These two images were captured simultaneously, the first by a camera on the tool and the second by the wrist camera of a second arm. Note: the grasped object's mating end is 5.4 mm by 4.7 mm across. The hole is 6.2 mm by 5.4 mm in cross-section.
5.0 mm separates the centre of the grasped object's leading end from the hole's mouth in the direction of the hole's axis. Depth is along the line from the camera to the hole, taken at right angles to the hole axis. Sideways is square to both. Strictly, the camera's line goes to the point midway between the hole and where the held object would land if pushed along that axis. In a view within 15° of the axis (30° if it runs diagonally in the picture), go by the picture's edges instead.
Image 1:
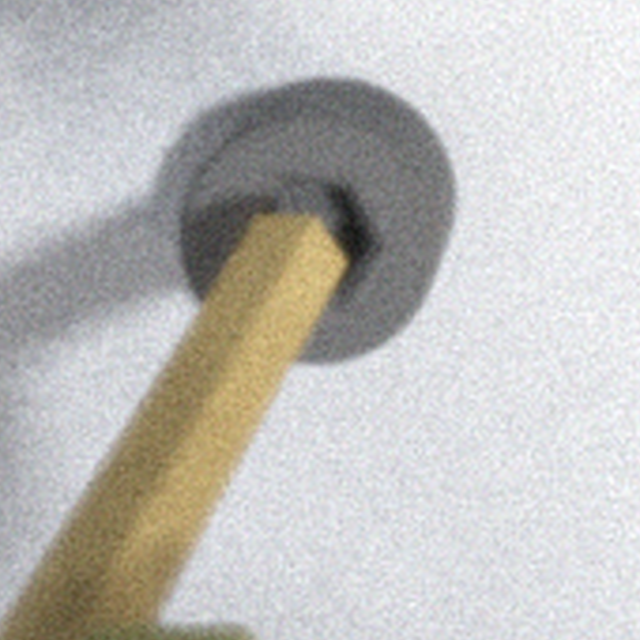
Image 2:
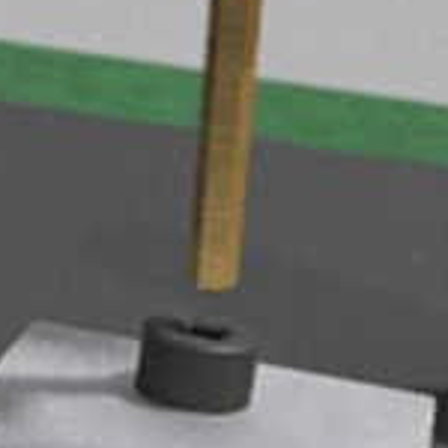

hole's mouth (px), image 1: [308, 241]
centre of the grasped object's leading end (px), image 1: [291, 258]
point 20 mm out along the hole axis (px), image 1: [223, 390]
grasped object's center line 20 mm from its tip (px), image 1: [167, 472]
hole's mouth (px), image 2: [202, 329]
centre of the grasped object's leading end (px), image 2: [211, 283]
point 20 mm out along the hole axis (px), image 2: [231, 150]
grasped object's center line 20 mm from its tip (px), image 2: [226, 106]
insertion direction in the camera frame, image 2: [-0.14, 0.94, 0.30]
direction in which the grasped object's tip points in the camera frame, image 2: [-0.06, 0.91, 0.40]
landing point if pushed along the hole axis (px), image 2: [204, 327]
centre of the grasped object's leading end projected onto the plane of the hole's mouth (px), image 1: [309, 225]
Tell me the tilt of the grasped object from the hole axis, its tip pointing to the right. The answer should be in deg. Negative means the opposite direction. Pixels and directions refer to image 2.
4
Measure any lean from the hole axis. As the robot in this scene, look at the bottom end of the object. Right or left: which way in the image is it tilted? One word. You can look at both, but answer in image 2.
right
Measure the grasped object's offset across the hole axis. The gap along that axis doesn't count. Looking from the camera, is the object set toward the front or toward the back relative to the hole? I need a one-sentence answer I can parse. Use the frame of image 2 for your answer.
It is set toward the back.
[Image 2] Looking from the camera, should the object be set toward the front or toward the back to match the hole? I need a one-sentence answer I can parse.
It should be set toward the front.
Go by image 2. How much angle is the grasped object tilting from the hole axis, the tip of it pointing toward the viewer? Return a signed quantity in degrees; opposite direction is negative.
-7
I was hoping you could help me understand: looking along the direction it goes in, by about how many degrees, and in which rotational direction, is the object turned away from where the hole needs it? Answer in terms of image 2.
5° counterclockwise
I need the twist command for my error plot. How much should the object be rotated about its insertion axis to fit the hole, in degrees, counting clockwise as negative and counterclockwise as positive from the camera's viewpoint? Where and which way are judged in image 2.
-5°
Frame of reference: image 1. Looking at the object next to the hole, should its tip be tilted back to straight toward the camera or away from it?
Its tip should be tilted back away from the camera.
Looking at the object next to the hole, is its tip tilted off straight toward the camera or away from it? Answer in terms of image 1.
Its tip is tilted off toward the camera.
